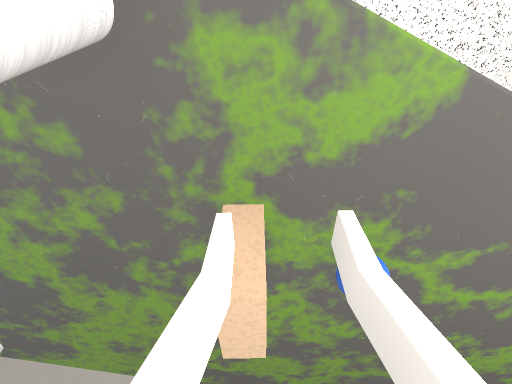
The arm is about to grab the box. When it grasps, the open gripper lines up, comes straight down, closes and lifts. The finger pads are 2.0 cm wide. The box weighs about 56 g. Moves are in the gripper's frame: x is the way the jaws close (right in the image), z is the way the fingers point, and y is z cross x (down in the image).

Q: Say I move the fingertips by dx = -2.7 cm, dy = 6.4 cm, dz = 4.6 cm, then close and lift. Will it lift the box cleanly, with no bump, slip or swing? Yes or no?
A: Yes

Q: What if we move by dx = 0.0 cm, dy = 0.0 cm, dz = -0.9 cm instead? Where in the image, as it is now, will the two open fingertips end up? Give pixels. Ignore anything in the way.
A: (231, 245) and (339, 243)

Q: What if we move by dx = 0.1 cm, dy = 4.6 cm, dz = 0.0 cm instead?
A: (241, 288) and (323, 287)
